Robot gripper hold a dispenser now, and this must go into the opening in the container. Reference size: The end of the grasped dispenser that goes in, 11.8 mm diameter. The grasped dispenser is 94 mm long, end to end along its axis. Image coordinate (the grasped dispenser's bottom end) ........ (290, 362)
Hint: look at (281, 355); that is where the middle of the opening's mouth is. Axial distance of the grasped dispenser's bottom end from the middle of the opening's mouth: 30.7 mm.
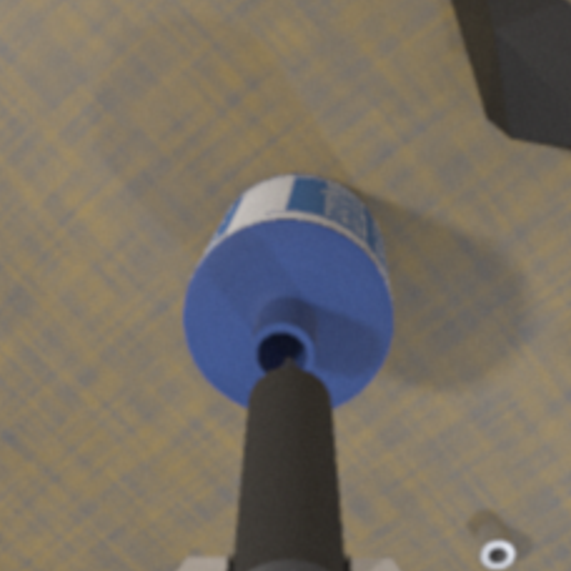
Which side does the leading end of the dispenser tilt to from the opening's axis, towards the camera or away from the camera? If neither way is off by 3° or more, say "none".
none
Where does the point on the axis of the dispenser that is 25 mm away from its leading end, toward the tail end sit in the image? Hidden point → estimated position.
(289, 408)
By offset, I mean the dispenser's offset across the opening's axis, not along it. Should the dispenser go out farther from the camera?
Yes
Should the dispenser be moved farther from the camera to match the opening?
Yes
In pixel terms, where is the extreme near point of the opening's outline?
(285, 332)
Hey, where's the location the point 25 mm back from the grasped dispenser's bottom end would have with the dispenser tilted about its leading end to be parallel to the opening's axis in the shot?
(283, 405)
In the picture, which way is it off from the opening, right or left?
right
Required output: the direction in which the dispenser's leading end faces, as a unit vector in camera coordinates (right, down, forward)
[0.01, -0.55, 0.84]
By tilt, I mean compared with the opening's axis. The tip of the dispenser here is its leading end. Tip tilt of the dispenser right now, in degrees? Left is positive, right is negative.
+3°
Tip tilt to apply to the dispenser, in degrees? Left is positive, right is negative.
-3°
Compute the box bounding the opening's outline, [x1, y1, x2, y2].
[256, 331, 307, 379]
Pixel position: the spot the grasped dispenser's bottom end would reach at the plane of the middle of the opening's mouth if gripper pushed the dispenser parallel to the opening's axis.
(296, 319)
